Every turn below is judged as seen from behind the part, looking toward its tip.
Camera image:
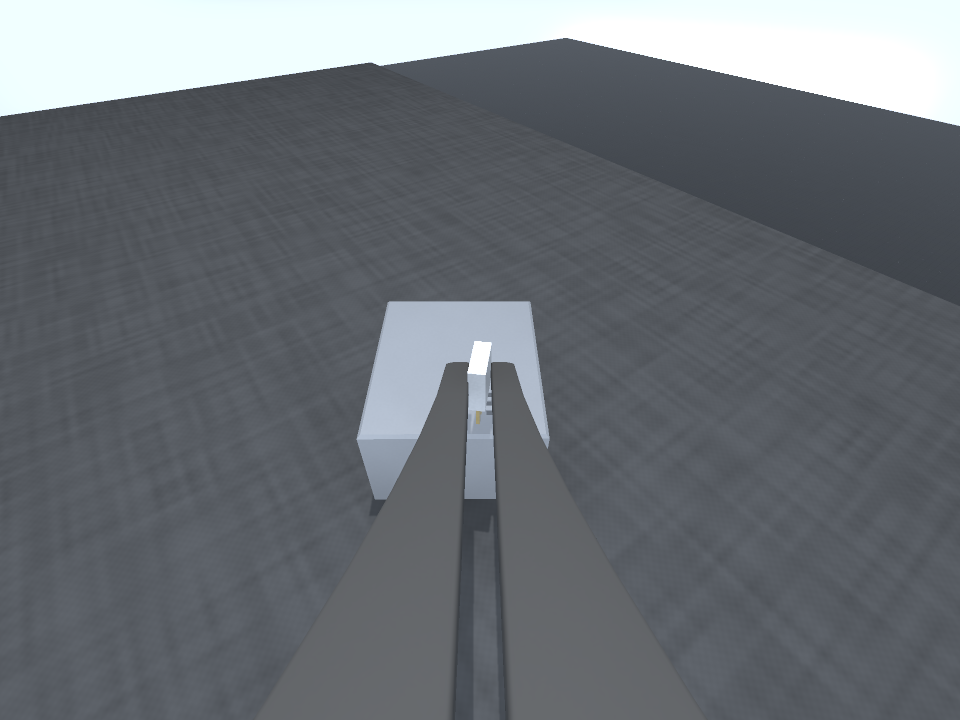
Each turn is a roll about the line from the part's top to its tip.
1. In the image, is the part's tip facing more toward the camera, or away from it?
Away

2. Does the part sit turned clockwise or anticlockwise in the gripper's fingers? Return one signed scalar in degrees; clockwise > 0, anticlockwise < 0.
8

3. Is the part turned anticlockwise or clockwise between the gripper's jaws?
Clockwise
